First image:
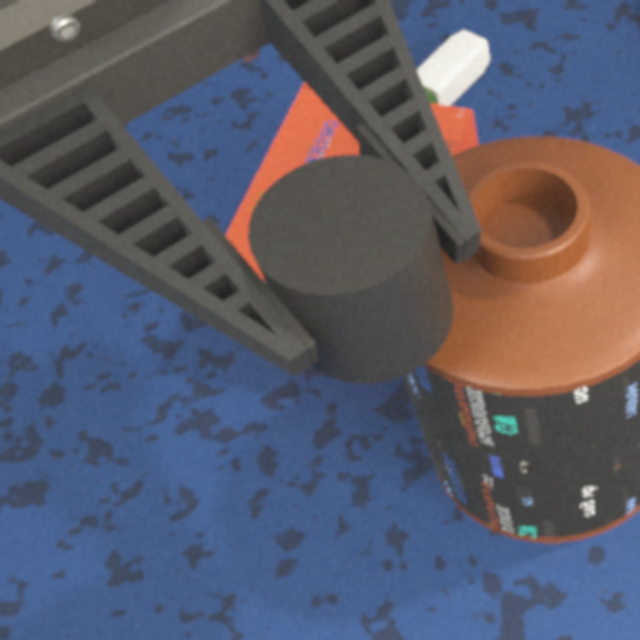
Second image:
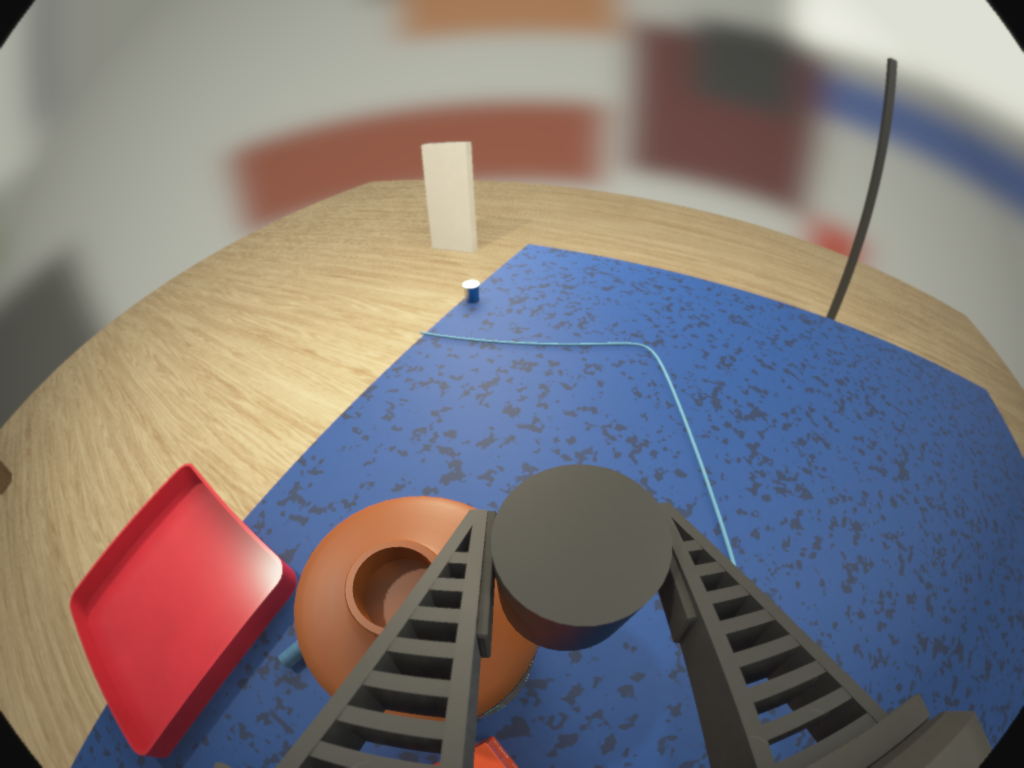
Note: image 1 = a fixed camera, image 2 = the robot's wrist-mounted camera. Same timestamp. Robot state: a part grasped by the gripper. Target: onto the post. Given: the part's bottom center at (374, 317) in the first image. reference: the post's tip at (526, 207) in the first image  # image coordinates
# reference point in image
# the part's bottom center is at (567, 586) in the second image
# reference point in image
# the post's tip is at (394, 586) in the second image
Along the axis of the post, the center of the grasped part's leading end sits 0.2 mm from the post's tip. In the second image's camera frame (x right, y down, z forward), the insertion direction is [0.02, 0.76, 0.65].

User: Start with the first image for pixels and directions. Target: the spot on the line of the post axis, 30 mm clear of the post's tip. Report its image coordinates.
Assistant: (513, 103)

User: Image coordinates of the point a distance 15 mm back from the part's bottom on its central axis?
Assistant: (357, 272)

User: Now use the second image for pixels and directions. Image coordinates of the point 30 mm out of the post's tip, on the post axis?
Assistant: (353, 536)

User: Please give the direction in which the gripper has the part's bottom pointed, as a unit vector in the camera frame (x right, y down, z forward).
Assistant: [0.02, 0.76, 0.65]

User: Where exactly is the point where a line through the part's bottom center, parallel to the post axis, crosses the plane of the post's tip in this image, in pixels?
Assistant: (567, 586)

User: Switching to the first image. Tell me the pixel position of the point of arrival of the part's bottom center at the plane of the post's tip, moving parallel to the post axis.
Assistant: (374, 317)

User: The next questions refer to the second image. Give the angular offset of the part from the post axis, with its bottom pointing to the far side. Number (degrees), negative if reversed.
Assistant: 0

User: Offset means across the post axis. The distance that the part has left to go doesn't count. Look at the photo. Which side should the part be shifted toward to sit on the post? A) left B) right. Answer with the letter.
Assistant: A

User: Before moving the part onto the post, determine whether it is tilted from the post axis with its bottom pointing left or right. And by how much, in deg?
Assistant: 0°

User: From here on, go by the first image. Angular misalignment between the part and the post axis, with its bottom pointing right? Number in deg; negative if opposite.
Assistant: 0
